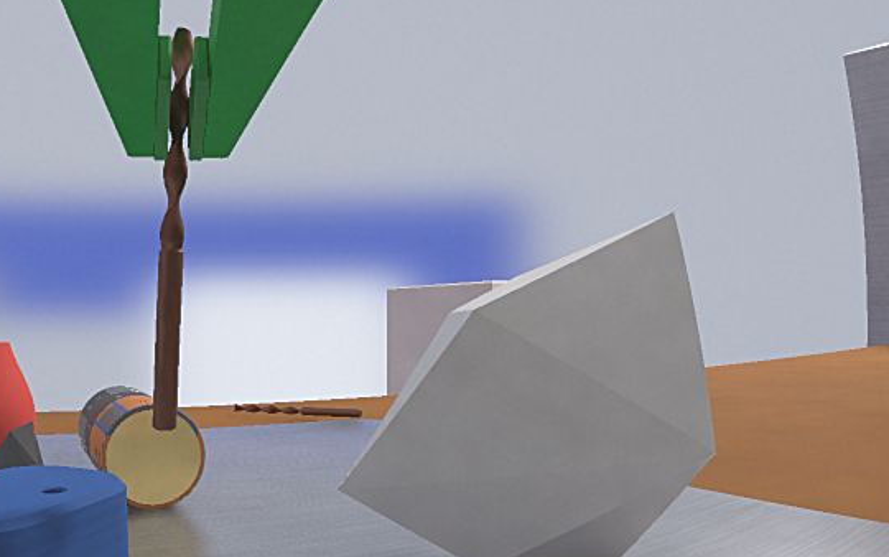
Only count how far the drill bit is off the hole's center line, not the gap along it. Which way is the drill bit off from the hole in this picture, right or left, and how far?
Right, 18.7 mm
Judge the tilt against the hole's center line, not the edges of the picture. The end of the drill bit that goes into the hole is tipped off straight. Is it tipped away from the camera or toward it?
away
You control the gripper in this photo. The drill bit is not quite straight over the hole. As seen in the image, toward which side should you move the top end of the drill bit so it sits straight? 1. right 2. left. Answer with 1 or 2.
2
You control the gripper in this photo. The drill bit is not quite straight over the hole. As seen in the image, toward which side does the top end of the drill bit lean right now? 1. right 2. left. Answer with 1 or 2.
1
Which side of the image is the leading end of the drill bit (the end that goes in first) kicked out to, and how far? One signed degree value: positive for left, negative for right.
2.1°
